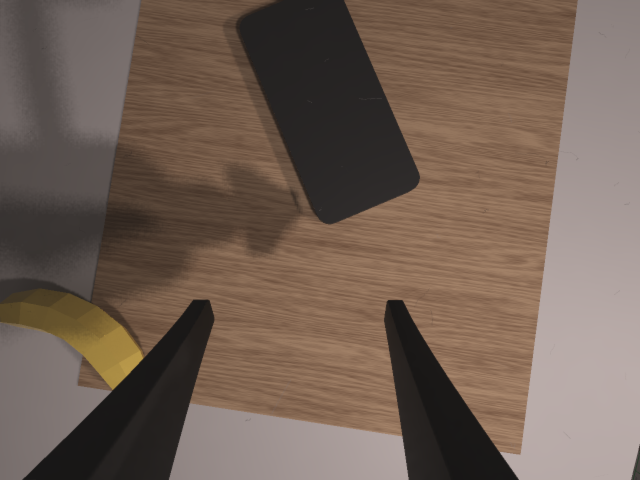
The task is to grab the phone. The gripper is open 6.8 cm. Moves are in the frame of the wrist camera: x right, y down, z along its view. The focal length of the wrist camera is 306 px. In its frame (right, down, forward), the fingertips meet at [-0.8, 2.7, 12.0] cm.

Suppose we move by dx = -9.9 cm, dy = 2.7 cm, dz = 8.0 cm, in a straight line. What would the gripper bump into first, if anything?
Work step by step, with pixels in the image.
Path of the gripper's tip: [298, 309] to [155, 322]
Height above the table: 8.9 cm to 1.0 cm
After 11.2 cm, a finger hits the banana at [100, 339].
Answer: The banana
